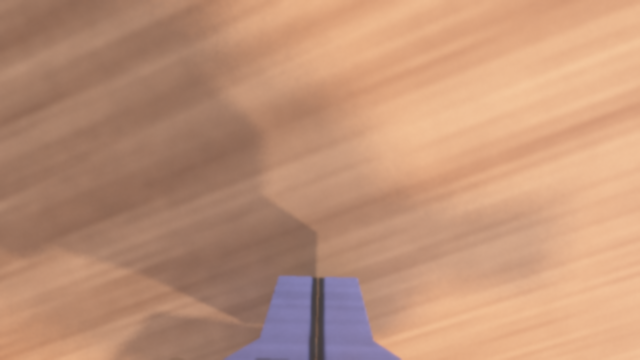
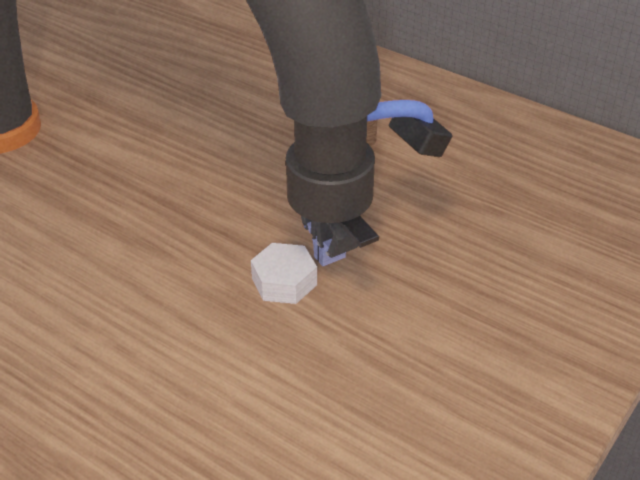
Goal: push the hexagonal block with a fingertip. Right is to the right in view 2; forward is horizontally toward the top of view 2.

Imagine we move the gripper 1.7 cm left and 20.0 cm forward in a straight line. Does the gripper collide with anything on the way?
No.
